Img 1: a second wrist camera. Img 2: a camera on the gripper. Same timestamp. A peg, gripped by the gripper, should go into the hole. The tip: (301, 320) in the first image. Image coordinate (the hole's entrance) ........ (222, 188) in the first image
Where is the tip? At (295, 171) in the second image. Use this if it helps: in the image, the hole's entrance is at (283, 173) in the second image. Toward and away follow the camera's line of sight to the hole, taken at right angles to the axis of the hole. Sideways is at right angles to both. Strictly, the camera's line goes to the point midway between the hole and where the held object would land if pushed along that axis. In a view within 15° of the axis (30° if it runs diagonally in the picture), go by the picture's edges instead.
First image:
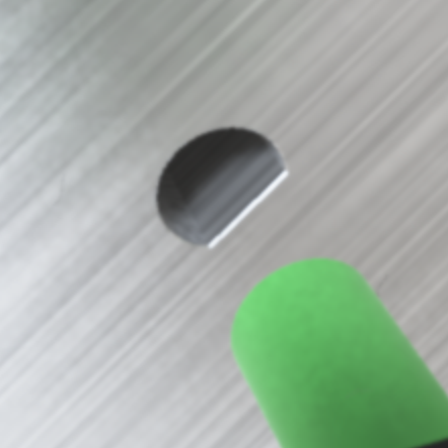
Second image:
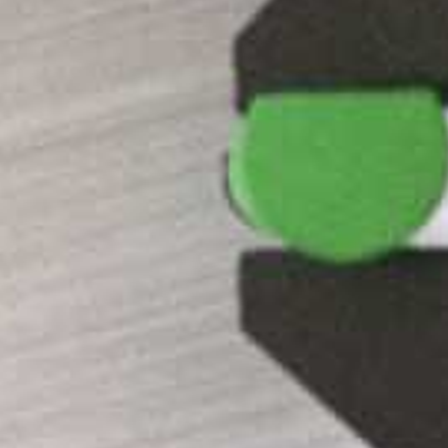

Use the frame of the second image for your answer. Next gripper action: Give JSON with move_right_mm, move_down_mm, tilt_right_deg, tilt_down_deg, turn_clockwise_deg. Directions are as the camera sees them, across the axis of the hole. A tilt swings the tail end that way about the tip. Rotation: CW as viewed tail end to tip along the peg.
{"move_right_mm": -0.1, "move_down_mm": -0.1, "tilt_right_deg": 0, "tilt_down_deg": 0, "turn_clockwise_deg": -13}
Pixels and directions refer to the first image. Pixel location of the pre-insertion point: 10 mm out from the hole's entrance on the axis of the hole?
(260, 250)
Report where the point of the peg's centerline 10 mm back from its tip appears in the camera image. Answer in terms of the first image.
(354, 407)
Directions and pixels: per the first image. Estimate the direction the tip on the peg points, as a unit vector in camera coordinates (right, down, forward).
[-0.39, -0.39, 0.84]
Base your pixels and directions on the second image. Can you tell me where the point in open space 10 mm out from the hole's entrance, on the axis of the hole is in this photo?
(288, 171)
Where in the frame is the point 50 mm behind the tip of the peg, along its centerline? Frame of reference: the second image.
(342, 155)
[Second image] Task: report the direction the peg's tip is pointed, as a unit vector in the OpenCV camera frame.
[0.08, -0.03, 1.00]
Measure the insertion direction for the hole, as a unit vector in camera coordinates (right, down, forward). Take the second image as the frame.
[0.08, -0.03, 1.00]
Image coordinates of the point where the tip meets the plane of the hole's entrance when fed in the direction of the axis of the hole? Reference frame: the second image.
(284, 174)
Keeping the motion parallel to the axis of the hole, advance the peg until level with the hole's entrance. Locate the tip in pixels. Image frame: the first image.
(221, 188)
